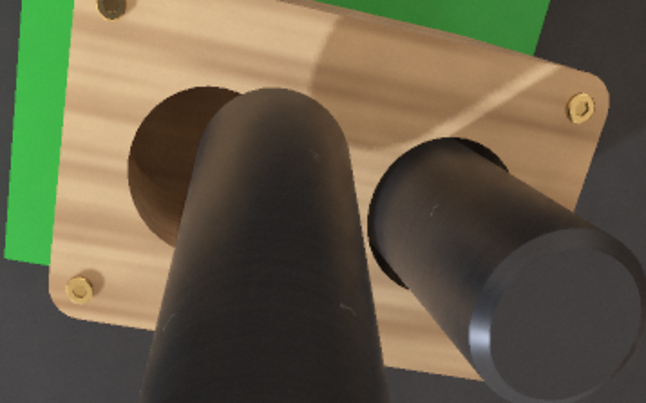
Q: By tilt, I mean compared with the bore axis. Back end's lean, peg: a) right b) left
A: b
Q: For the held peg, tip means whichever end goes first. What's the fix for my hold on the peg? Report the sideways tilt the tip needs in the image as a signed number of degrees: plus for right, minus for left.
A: -8°
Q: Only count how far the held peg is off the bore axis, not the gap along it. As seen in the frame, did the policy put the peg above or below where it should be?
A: Above
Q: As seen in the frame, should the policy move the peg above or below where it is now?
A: Below
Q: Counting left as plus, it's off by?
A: -9.4 mm
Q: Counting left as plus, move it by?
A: 9.4 mm
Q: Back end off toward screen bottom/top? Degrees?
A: Toward screen bottom, 6°
